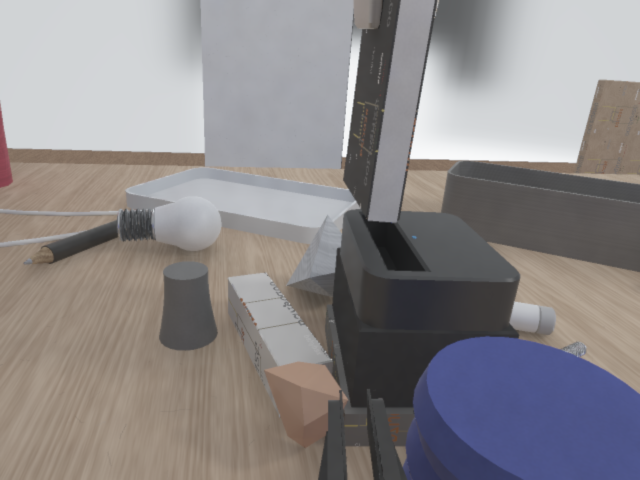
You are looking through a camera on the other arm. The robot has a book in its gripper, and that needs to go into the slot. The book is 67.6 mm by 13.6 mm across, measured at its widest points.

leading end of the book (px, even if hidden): [366, 199]
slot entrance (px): [389, 236]
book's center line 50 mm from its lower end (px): [383, 87]
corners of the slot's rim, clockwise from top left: [361, 212], [389, 213], [427, 270], [389, 269]
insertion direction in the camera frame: [-0.06, 0.93, 0.36]
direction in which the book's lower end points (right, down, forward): [-0.11, 0.94, 0.33]
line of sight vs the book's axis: 77°
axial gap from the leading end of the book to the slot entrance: 11.7 mm
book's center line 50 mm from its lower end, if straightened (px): [378, 86]
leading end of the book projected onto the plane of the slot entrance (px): [364, 223]

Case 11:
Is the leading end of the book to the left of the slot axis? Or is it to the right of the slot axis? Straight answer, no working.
left

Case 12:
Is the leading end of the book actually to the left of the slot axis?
yes

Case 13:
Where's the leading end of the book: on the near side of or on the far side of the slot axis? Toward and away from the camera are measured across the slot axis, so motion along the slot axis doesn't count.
far side

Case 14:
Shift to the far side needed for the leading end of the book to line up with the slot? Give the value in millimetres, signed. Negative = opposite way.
-14.9

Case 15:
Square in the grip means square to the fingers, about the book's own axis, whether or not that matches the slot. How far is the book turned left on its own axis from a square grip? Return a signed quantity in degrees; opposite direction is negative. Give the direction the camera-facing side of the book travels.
18

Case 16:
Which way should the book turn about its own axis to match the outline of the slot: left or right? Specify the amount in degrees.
left, 1°

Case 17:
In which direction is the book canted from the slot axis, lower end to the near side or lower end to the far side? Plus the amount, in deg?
near side, 2°

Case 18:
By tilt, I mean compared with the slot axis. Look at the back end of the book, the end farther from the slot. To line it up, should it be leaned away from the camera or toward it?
Toward it
